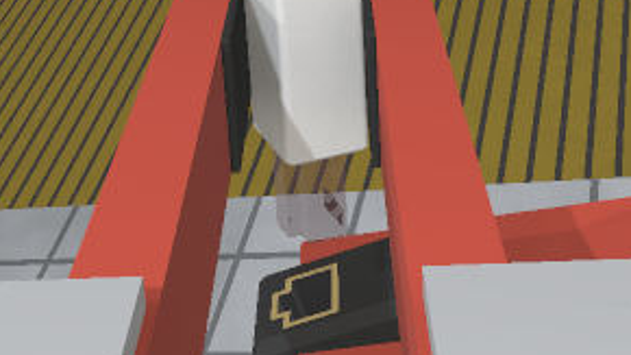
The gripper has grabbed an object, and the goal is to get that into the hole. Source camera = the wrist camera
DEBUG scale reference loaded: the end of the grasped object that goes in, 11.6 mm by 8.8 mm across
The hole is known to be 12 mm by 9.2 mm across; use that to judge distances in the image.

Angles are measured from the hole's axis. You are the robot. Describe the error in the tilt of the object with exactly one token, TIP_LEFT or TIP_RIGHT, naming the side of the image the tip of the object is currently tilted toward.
TIP_LEFT
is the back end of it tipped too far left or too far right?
right
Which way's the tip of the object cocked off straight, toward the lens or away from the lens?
Away
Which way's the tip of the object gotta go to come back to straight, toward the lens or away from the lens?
Toward
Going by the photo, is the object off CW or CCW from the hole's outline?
It's off 22° CCW.
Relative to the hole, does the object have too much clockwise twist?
No.
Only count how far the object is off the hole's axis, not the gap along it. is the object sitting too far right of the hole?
yes
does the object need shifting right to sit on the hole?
no
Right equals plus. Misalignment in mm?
4.9 mm
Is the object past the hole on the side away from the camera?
Yes
